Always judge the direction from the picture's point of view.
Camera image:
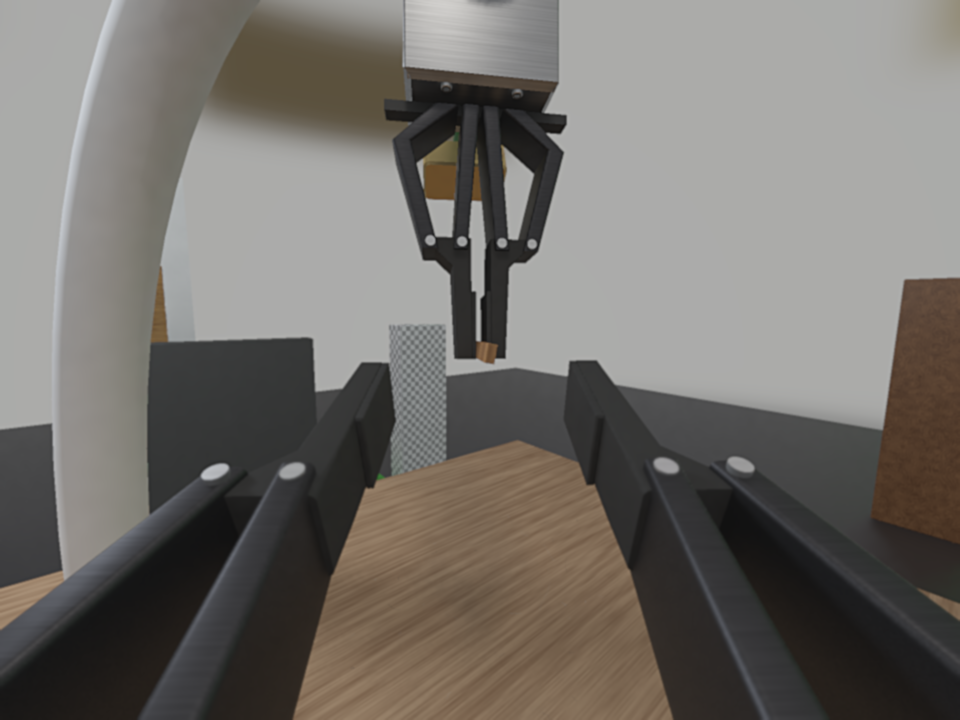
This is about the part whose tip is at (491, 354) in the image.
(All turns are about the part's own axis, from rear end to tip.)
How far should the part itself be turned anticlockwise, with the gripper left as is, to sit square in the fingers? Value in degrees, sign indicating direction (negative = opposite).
9
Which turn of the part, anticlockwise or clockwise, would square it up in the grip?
anticlockwise
